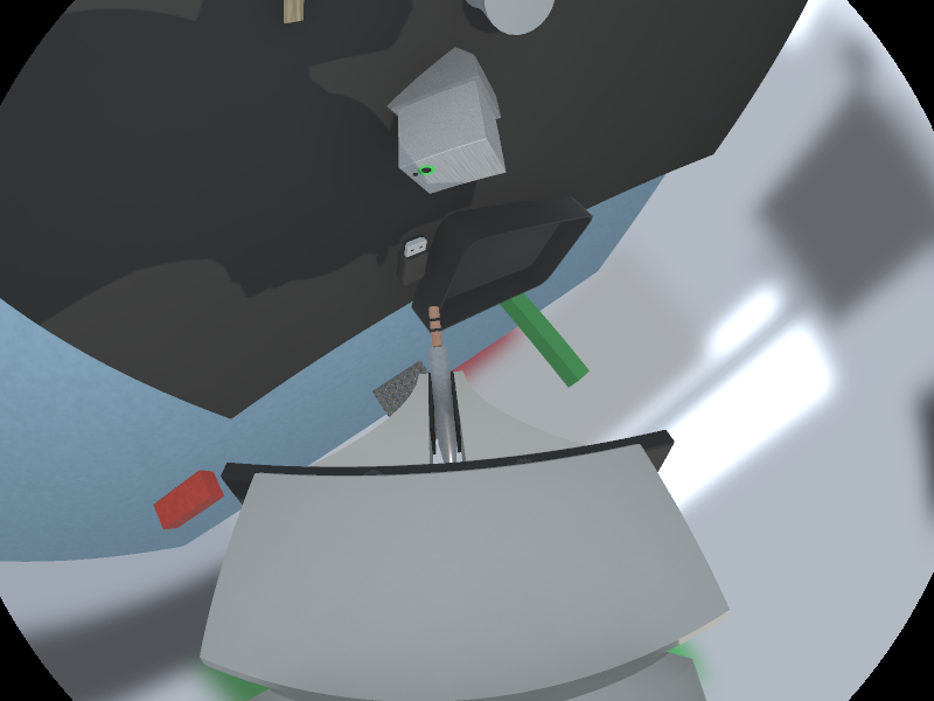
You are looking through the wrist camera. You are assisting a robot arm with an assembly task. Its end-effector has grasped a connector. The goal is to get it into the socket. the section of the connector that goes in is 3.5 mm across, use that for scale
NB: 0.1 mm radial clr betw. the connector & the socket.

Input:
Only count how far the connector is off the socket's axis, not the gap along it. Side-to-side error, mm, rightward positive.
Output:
-1.1 mm

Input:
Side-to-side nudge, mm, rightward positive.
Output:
1.1 mm

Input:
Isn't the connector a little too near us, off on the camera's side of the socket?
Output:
No

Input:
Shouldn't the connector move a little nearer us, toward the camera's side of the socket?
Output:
Yes

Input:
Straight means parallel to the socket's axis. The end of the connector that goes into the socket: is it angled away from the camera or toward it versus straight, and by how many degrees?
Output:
Toward the camera, 2°

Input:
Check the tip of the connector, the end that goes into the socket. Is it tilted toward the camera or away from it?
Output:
Toward the camera

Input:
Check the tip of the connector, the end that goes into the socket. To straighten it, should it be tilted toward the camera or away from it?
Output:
Away from it
